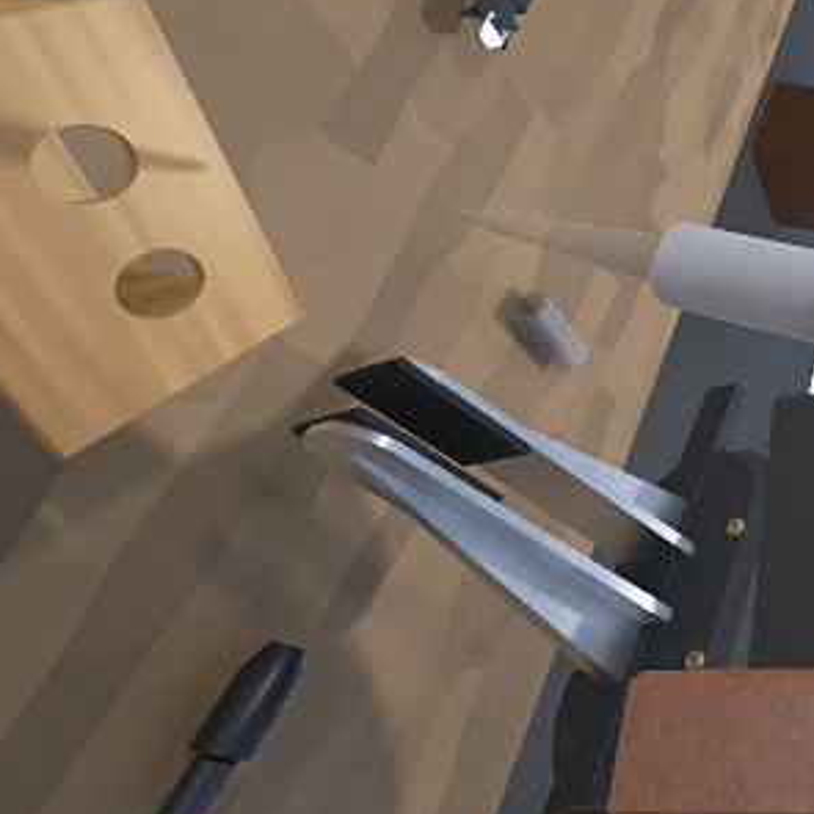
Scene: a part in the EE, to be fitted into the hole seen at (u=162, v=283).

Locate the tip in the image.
(449, 211)
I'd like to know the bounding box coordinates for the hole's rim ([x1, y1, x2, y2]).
[114, 248, 204, 319]
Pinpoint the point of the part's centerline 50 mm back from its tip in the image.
(706, 270)
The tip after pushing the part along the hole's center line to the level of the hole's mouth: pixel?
(332, 181)
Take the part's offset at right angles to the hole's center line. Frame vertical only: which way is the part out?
Toward the top
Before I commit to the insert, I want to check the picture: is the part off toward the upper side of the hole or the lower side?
It's off toward the upper side in the picture.
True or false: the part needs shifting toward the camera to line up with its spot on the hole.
True
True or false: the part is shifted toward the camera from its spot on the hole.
False
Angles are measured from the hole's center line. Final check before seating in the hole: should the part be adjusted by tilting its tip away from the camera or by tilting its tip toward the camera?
It should be adjusted by tilting its tip 2° toward the camera.
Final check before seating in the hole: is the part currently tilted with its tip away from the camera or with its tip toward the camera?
It is tilted with its tip 2° away from the camera.
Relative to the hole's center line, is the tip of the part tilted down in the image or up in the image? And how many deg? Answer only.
Down, 1°
